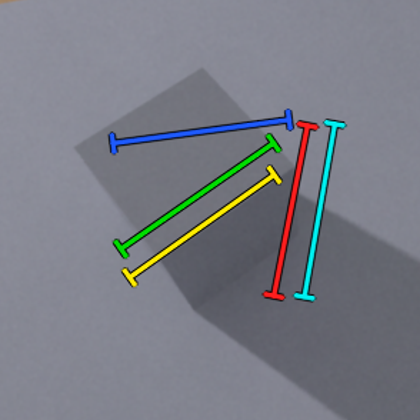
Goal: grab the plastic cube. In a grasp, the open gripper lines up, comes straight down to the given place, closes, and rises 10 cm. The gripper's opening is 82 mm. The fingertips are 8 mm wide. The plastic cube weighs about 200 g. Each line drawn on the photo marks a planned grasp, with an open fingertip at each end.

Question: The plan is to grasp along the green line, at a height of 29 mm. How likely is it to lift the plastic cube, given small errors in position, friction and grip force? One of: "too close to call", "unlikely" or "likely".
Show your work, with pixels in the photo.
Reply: Open fingertips: [120, 248] and [273, 143]
Way in: clear.
The fingers overlap it by 32 mm from their tips.
Width at the pads: 60 mm
Once gripped, the pads press on it head-on.
Weight: about 200 g
Center of mass: [198, 195], 2 mm horizontally from the middle of where it's gripped
The pads can hold that.
Answer: likely
